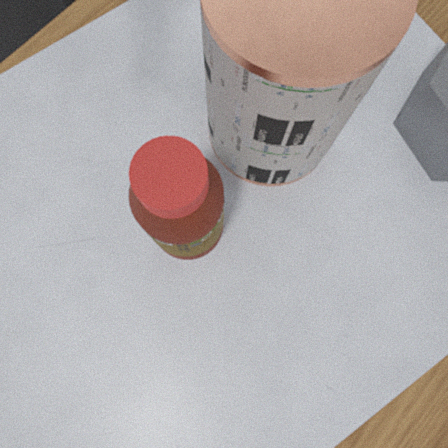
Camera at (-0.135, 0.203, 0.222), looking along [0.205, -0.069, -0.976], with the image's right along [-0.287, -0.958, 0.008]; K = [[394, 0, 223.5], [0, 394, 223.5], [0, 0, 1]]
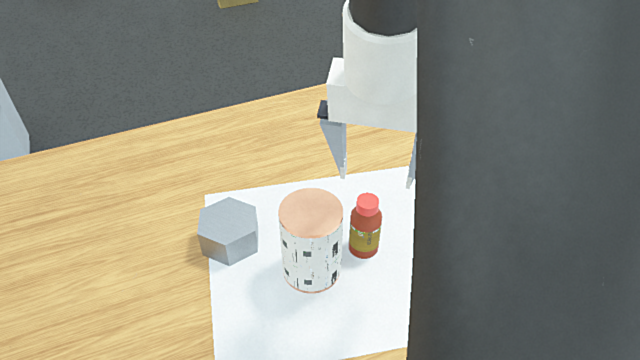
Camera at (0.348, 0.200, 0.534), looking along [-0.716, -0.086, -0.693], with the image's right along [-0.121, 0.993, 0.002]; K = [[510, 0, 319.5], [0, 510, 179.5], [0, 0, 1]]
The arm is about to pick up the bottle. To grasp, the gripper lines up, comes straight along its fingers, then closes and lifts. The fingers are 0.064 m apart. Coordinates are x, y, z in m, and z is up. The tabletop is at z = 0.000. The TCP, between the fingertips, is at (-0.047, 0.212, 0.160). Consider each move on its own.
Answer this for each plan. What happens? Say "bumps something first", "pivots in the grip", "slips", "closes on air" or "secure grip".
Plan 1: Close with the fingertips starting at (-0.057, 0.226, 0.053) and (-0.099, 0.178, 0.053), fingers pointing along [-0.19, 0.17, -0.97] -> secure grip
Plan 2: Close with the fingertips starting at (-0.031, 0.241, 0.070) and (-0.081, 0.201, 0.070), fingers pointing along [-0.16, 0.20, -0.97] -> bumps something first
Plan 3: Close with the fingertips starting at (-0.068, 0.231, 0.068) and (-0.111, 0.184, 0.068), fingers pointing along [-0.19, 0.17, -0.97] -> secure grip
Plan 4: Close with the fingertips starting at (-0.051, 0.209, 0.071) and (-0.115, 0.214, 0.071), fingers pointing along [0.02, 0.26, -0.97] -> secure grip
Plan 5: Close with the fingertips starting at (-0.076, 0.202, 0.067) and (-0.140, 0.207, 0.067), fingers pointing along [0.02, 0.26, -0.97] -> bumps something first
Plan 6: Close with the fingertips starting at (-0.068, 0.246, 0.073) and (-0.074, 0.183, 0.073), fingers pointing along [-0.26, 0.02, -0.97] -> bumps something first
